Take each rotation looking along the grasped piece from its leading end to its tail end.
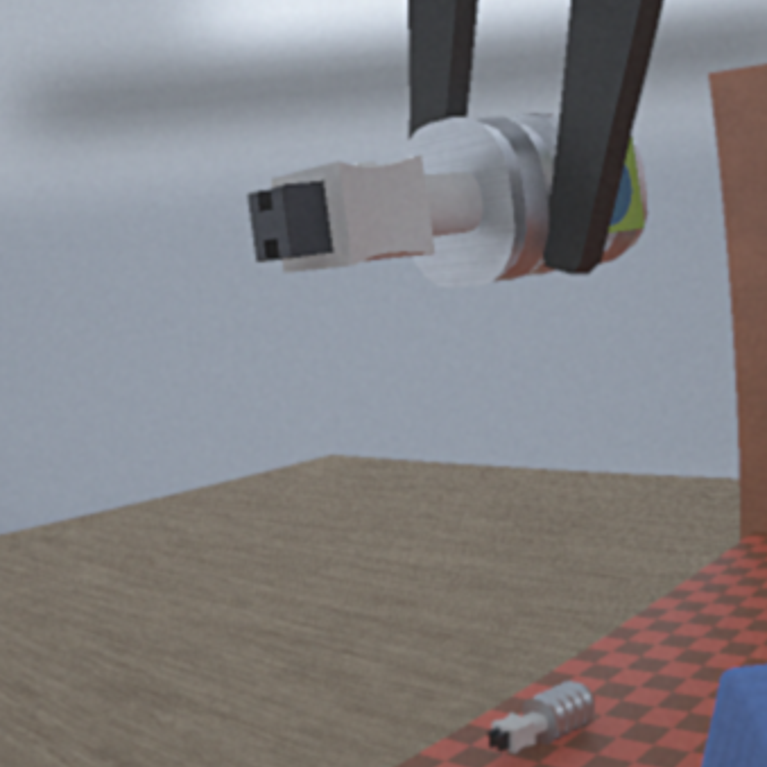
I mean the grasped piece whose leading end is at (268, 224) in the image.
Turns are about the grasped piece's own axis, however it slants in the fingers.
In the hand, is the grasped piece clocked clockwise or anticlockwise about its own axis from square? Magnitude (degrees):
15° anticlockwise

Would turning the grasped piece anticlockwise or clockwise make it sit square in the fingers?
Clockwise
